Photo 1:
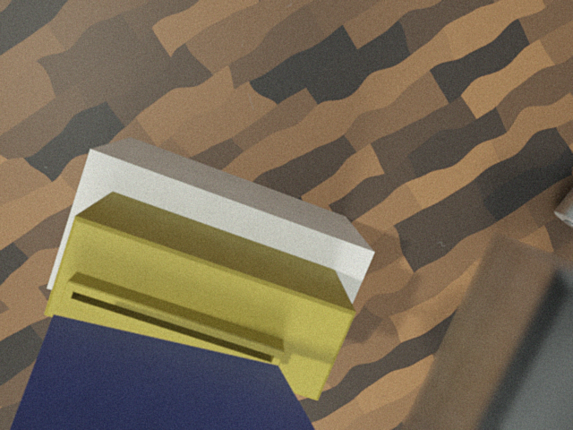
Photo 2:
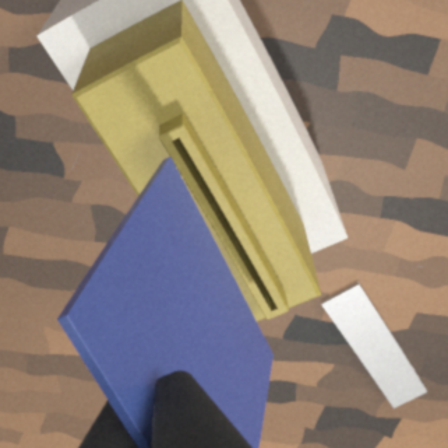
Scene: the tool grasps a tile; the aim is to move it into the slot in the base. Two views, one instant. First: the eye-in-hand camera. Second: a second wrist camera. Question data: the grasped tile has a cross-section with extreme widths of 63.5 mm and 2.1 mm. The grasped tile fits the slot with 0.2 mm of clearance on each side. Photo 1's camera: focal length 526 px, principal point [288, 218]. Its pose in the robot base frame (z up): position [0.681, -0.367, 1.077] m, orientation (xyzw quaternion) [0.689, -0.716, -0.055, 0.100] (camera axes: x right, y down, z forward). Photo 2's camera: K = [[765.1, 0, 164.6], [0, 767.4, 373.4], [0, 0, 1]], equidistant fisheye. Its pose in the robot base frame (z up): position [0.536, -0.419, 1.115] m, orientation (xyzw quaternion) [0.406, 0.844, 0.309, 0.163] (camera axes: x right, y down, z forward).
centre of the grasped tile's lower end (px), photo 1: [172, 344]
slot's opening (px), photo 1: [175, 328]
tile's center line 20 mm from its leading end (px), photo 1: [178, 379]
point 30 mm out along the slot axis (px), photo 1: [158, 378]
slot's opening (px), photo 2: [228, 230]
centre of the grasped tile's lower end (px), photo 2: [221, 261]
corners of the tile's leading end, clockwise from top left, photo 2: [164, 161], [171, 158], [272, 352], [265, 355]
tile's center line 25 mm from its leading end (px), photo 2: [207, 304]
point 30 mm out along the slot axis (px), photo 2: [234, 289]
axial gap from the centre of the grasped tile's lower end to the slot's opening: 16 mm
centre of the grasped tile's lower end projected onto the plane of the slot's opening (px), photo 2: [219, 231]
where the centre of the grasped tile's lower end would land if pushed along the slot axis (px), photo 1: [180, 321]

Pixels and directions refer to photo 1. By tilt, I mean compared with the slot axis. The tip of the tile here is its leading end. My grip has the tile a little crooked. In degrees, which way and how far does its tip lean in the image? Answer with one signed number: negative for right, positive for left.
11.4°

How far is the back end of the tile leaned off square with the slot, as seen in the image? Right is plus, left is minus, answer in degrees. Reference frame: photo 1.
11.4°

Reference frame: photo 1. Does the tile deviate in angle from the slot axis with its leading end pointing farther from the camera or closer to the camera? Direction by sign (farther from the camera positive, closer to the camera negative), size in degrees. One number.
4.9

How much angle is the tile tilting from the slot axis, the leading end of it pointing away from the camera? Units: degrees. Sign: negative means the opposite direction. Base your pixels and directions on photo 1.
4.9

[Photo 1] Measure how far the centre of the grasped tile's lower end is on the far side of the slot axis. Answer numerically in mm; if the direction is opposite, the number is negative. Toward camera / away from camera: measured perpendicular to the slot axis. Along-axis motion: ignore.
-3

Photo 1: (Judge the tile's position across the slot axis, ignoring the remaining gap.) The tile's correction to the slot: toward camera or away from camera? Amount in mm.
Away from camera, 3 mm.
